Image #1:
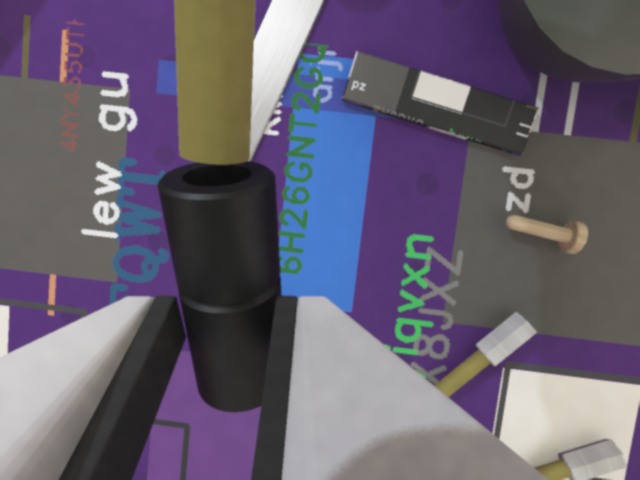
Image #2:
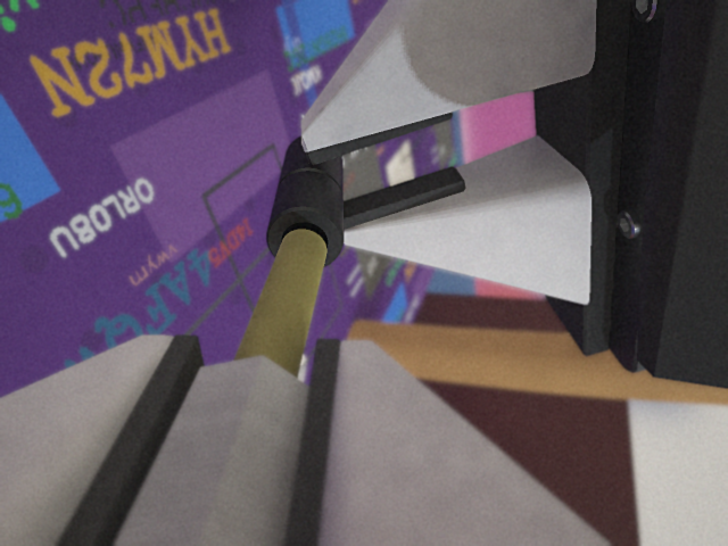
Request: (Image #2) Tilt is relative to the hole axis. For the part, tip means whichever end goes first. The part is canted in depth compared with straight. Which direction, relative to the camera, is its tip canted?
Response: Away from the camera
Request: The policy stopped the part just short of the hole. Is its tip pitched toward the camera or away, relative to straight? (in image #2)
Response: Its tip is pitched away from the camera.
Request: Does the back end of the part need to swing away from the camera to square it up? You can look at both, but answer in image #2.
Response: Yes
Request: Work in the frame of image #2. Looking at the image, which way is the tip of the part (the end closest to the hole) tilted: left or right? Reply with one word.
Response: right
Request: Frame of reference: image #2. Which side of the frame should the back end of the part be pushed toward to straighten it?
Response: Right
